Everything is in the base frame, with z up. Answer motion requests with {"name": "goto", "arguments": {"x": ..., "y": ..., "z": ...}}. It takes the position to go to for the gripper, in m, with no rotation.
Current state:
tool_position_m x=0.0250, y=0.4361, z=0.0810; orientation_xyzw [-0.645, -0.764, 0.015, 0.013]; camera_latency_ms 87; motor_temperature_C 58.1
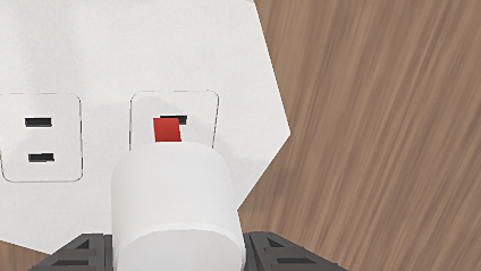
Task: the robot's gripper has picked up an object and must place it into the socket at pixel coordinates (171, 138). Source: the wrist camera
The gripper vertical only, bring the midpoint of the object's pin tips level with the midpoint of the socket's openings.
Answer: {"name": "goto", "arguments": {"x": 0.0250, "y": 0.4361, "z": 0.0577}}
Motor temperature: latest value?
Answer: 58.1 C
